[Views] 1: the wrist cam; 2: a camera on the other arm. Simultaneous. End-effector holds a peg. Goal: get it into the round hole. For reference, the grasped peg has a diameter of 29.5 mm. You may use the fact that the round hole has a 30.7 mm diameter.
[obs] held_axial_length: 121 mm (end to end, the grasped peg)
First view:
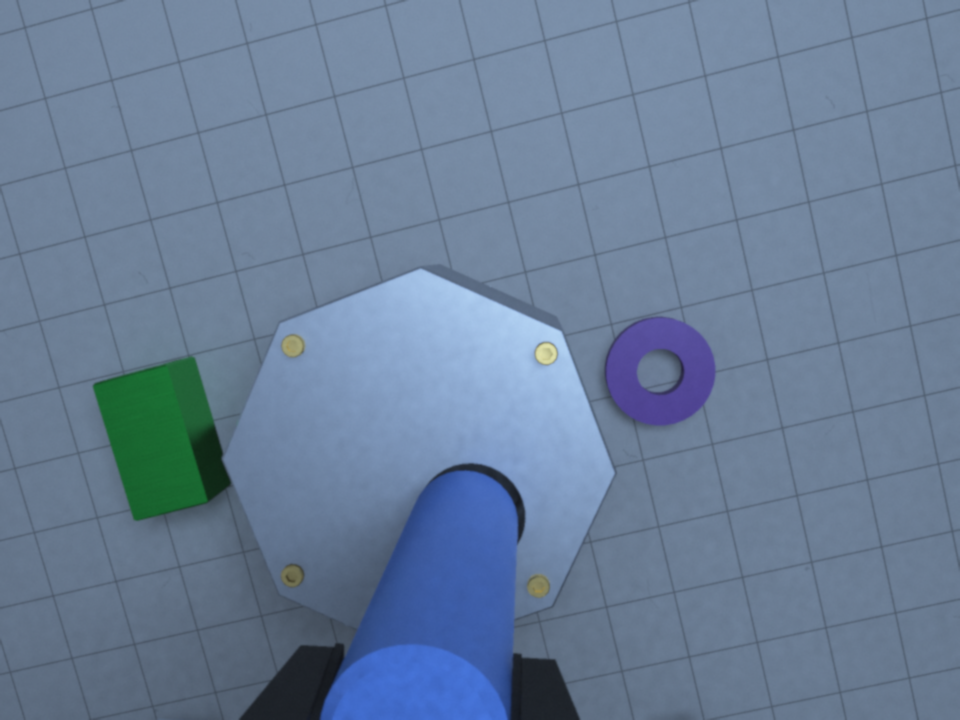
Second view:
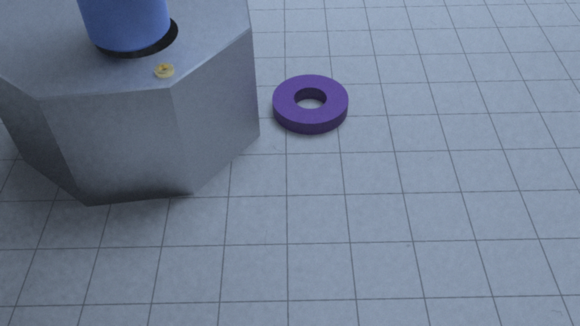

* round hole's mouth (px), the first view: x=470, y=516
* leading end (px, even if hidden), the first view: x=465, y=520
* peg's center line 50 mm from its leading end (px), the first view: x=450, y=582
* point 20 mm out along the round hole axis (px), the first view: x=466, y=537
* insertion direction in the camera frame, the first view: [0.05, -0.11, 0.99]
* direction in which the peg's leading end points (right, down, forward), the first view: [0.05, -0.11, 0.99]
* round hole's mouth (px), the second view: x=136, y=34
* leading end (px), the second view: x=130, y=31
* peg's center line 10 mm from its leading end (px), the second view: x=124, y=7
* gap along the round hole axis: 1.4 mm
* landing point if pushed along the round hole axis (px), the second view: x=131, y=34
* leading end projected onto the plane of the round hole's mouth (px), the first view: x=465, y=519
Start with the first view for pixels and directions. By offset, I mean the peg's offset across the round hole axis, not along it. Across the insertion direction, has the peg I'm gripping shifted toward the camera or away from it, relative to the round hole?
It has shifted away from the camera.
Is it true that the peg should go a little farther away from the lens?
No
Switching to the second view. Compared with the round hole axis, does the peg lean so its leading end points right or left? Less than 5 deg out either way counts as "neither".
neither
